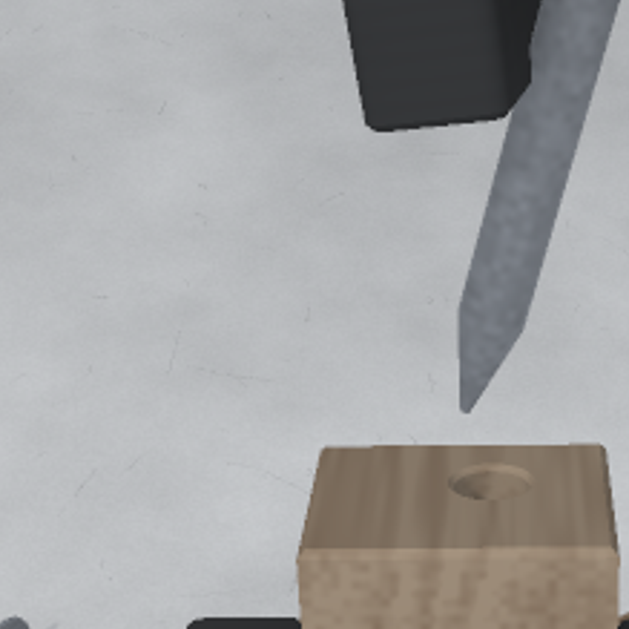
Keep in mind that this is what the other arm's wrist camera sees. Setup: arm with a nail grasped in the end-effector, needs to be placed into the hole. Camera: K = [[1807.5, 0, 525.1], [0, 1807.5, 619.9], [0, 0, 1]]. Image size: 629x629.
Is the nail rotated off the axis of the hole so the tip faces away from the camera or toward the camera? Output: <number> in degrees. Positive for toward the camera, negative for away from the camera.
-3
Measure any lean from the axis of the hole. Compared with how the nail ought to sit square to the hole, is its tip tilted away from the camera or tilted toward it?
Away from the camera
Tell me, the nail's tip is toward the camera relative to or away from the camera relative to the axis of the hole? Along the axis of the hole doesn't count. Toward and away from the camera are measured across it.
Toward
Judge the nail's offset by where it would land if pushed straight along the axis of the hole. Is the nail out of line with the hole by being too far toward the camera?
Yes
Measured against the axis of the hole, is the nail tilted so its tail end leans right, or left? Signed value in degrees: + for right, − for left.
16
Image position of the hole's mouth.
[491, 481]
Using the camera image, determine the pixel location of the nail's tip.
[465, 411]
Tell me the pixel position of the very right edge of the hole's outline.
[529, 481]
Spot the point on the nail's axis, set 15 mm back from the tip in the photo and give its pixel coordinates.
[520, 213]
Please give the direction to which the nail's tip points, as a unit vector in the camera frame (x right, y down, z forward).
[-0.27, 0.82, 0.50]
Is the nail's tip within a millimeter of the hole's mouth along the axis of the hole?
No
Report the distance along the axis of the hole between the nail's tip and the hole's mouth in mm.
6.2 mm
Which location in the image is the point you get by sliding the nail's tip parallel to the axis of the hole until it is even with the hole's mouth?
[466, 489]
